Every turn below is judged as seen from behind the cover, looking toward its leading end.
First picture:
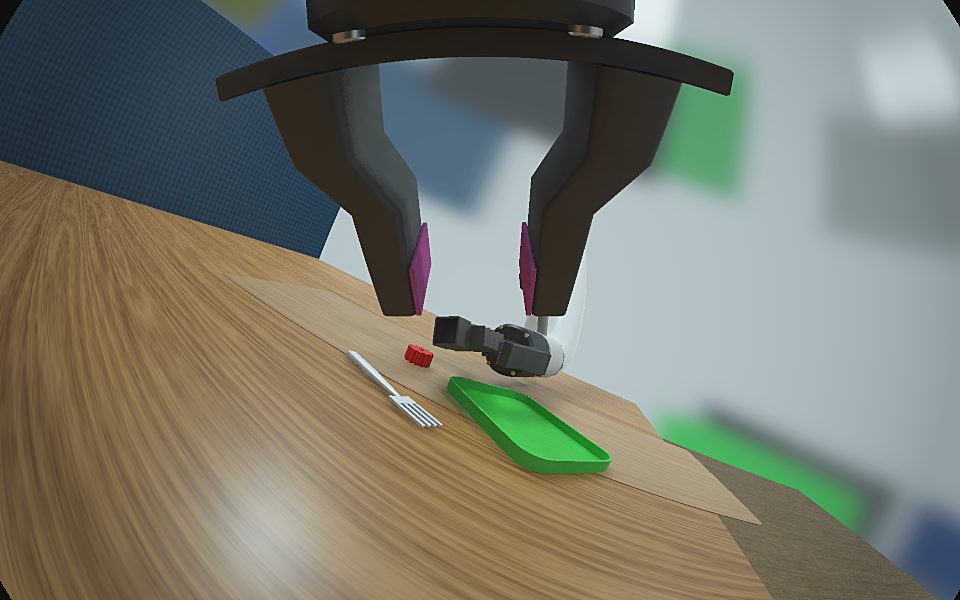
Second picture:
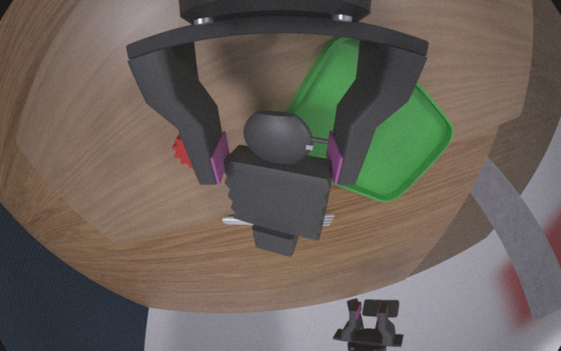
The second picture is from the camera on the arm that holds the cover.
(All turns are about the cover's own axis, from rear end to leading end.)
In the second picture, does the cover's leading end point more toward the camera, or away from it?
away
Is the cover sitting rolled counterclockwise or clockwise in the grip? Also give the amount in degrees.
clockwise, 18°
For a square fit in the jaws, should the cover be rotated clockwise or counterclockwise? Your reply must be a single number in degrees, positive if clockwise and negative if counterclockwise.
-18
